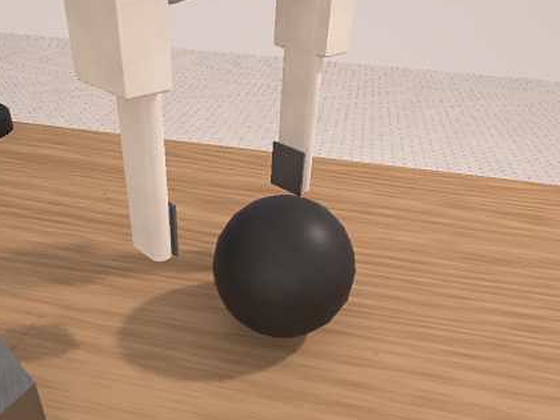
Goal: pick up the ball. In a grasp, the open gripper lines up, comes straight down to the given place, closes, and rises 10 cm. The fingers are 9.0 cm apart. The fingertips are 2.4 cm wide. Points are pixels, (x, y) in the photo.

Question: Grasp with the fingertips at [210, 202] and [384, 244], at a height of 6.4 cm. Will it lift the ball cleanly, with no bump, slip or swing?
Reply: No
